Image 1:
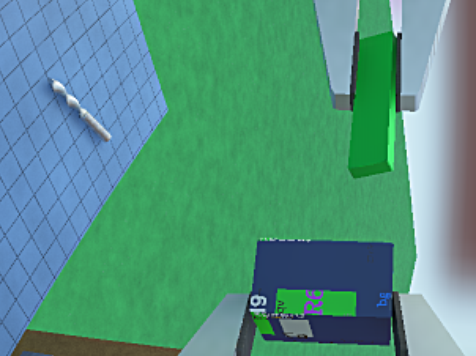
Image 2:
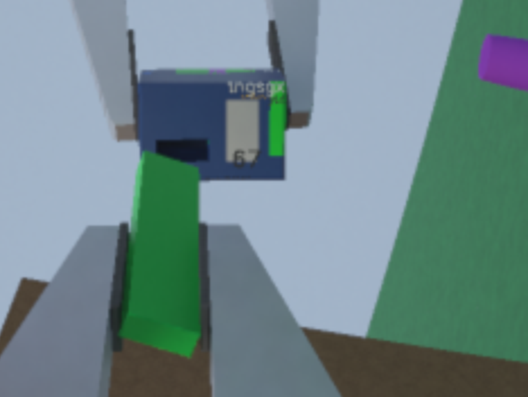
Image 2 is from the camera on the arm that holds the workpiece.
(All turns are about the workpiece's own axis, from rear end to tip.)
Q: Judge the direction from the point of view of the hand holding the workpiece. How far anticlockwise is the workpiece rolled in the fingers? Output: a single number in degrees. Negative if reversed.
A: -20
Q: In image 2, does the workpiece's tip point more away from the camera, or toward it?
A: away
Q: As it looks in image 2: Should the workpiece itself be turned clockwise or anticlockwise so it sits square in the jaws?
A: anticlockwise
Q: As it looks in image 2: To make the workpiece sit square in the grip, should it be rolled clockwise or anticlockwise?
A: anticlockwise
